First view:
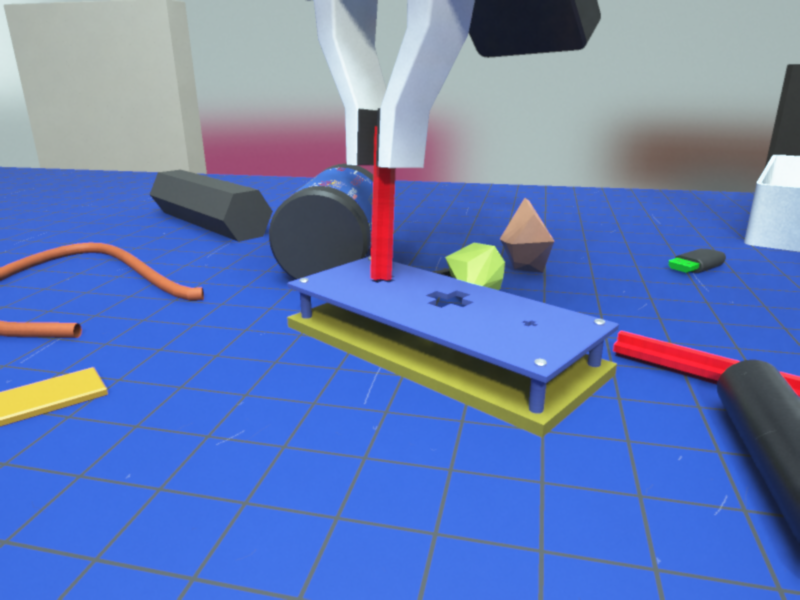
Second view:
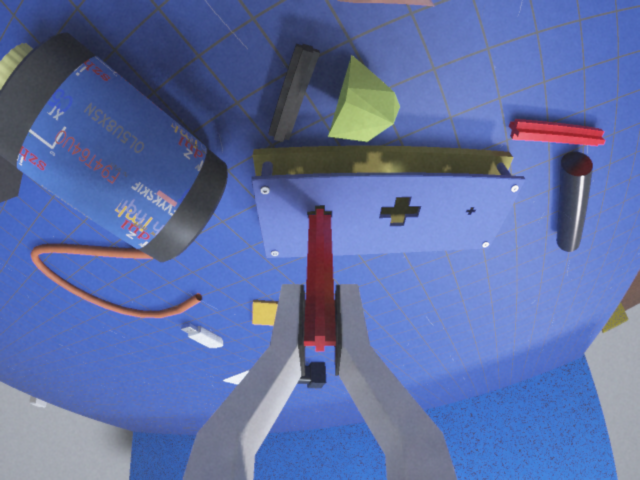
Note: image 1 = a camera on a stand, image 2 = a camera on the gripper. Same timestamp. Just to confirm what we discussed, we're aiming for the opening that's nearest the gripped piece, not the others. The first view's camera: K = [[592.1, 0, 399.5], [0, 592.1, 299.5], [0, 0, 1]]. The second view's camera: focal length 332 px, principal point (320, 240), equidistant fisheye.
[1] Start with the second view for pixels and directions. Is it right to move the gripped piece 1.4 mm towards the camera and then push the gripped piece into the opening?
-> No. Swing the gripped piece's back end 3 degrees right and 8 degrees away from the camera, pivoting on its leading end. Then make that move, and slide it straight in.
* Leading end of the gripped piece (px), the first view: (380, 277)
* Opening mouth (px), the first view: (382, 278)
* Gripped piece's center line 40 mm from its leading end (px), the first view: (383, 190)
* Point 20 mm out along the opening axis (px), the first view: (382, 237)
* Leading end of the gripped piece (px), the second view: (320, 217)
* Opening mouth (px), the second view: (319, 214)
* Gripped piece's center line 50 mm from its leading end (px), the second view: (320, 302)
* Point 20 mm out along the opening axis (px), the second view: (322, 246)
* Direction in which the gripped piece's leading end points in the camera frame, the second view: [0.00, -0.67, 0.74]
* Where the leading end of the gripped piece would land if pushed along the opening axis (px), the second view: (319, 216)
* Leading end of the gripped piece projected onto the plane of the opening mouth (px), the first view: (380, 279)
